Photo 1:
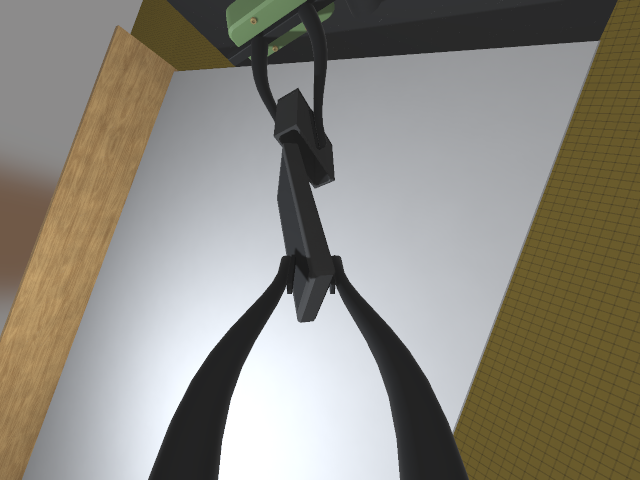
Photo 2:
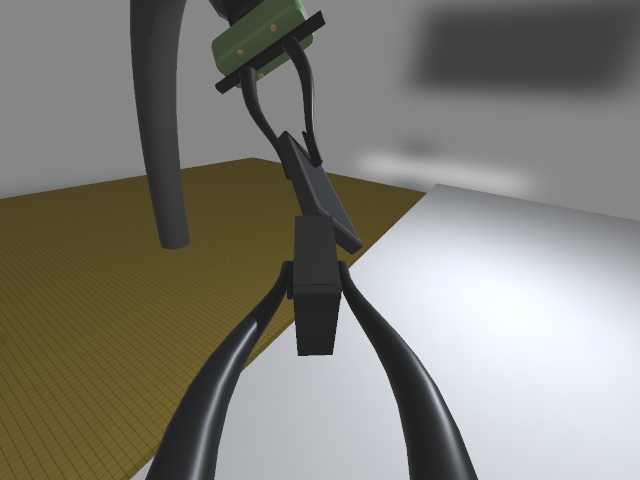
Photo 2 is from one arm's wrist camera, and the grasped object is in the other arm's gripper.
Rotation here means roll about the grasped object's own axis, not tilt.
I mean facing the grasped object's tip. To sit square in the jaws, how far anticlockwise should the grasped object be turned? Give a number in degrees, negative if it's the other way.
-11

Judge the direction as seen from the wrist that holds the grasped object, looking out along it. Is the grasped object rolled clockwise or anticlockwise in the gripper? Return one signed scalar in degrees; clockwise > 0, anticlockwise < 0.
11

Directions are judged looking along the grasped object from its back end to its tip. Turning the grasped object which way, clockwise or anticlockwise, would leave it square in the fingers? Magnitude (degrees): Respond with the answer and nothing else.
anticlockwise, 11°
